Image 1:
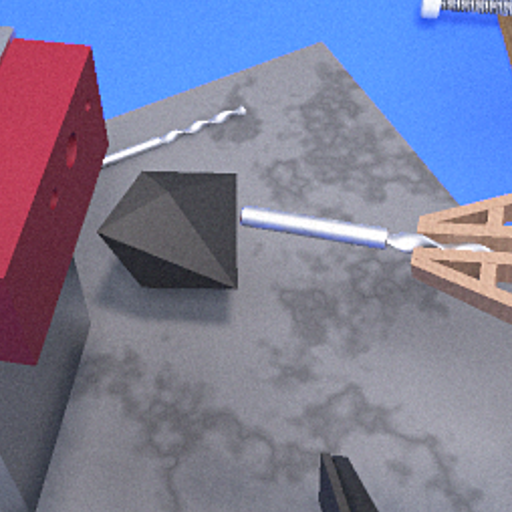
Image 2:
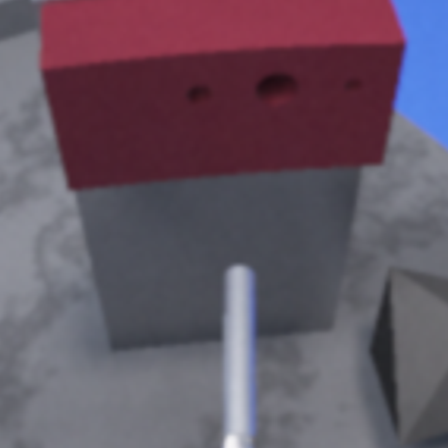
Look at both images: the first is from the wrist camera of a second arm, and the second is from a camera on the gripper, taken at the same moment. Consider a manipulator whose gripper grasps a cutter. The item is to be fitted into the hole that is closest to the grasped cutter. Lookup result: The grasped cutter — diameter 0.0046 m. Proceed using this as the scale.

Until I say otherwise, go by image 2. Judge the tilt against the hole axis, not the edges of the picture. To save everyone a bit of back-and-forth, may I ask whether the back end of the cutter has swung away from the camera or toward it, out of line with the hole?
Toward
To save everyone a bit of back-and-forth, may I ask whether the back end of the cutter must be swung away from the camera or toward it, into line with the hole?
Away
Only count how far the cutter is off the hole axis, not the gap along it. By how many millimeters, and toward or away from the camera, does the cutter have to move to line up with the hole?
1.3 mm toward the camera.
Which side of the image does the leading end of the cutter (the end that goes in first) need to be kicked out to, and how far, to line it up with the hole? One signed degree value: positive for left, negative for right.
6°
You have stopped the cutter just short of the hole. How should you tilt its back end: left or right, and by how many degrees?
Right, 6°
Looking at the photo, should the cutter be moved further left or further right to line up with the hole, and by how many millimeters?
Further left, 2.7 mm
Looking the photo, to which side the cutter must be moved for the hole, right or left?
Left
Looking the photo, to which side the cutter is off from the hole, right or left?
Right
